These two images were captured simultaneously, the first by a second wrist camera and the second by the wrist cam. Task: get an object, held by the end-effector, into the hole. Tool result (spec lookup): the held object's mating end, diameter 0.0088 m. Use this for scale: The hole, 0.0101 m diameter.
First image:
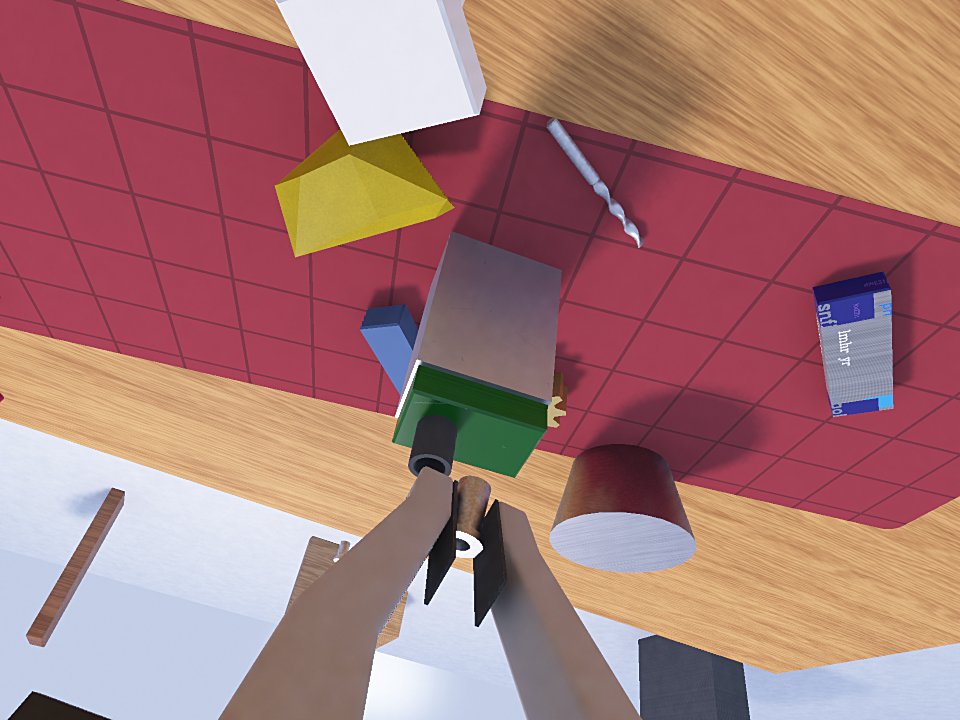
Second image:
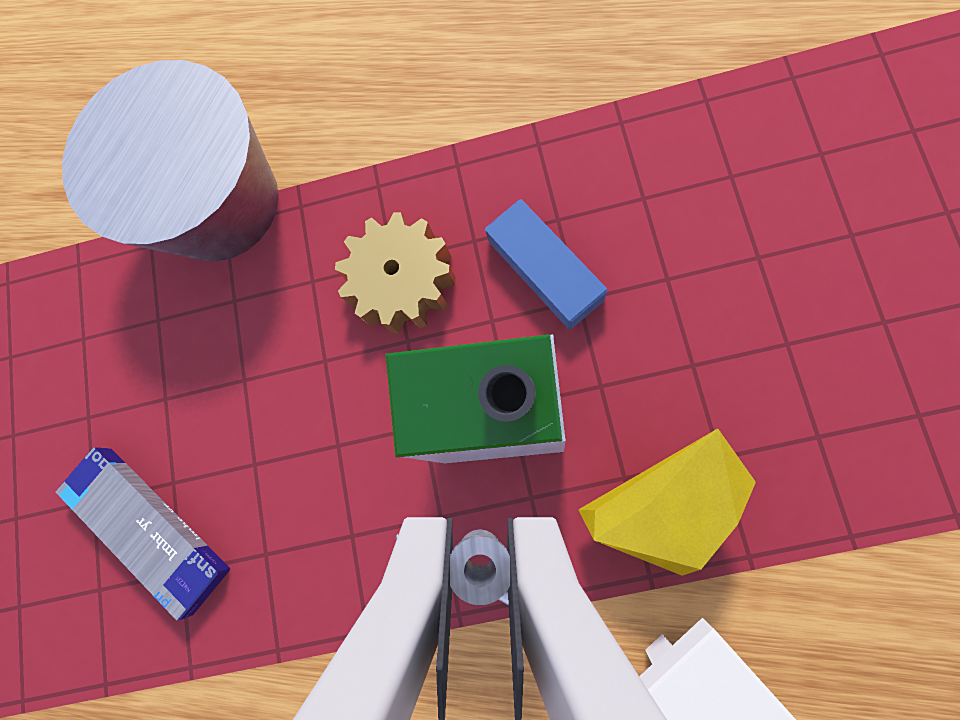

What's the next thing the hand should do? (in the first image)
Swing the object's back end 7.2° right, pivoting on its tip. Move the object 14 mm left and 30 mm away from the camera. Then guide it straight in.
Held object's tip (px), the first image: (474, 486)
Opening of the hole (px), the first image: (429, 468)
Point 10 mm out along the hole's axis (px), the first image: (424, 493)
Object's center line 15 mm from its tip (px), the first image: (460, 537)
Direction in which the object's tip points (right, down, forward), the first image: [0.22, -0.66, 0.72]
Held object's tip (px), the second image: (480, 551)
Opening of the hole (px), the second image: (506, 393)
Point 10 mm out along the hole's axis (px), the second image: (503, 393)
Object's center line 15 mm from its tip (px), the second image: (480, 568)
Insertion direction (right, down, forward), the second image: [0.11, 0.06, 0.99]
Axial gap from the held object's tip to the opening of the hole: 25 mm
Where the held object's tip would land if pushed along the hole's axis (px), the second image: (491, 524)
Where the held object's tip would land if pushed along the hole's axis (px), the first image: (483, 413)
